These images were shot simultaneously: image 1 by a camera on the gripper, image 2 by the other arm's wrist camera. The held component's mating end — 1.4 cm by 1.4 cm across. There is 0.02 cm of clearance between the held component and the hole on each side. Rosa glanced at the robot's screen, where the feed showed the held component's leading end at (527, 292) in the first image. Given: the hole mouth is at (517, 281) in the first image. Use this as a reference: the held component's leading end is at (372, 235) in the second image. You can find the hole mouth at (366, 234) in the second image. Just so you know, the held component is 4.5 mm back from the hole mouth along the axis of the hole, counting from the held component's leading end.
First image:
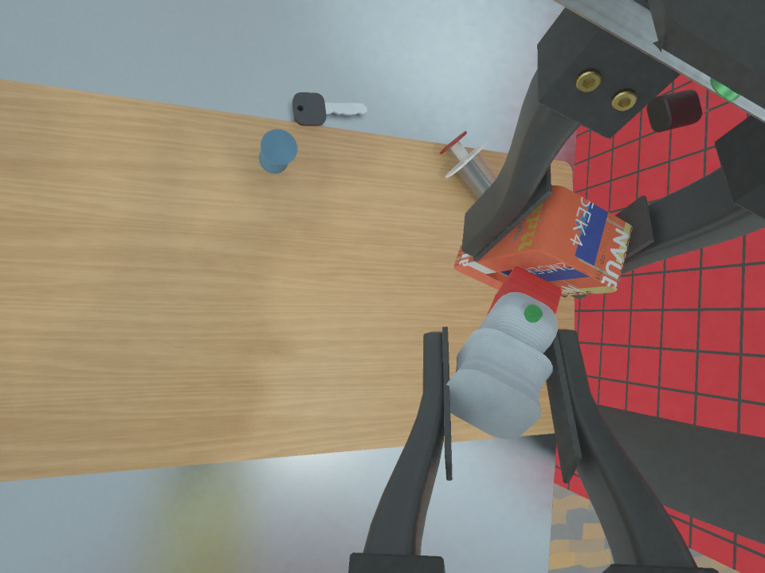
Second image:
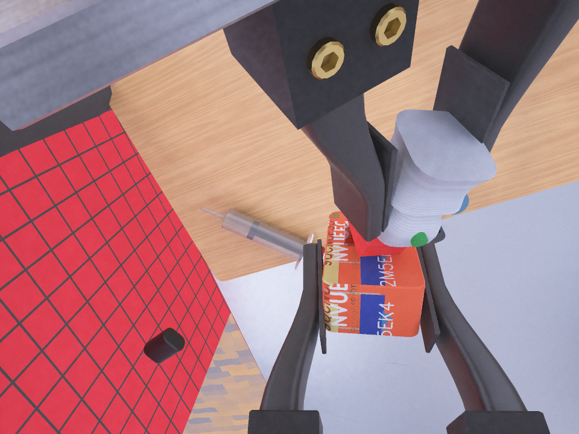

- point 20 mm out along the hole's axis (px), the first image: (498, 345)
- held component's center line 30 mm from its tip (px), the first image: (498, 373)
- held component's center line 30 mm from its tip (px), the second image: (422, 172)
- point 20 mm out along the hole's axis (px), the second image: (369, 177)
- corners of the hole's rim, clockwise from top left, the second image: (344, 223), (387, 223), (391, 247), (344, 246)
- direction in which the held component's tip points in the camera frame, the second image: [-0.21, 0.54, 0.81]
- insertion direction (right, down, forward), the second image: [0.07, 0.88, 0.48]
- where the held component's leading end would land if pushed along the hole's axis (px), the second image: (371, 248)
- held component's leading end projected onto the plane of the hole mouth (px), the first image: (532, 277)
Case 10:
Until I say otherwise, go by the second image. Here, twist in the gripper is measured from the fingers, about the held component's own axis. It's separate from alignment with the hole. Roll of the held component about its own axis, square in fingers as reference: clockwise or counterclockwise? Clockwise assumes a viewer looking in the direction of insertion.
clockwise
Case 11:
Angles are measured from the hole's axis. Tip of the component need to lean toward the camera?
Yes
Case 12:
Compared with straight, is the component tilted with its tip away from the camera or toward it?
It's tilted with its tip away from the camera.
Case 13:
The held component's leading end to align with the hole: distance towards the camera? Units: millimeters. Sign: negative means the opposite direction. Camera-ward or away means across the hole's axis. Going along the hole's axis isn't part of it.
-8.0
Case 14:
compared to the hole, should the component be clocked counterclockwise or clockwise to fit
clockwise
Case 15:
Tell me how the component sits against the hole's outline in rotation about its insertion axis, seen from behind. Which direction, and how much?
Counterclockwise, 21 degrees
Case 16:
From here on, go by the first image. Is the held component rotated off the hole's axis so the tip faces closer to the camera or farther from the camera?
farther
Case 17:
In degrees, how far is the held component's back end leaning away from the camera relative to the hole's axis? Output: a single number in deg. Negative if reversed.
-32
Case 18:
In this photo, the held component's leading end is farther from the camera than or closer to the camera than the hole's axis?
closer
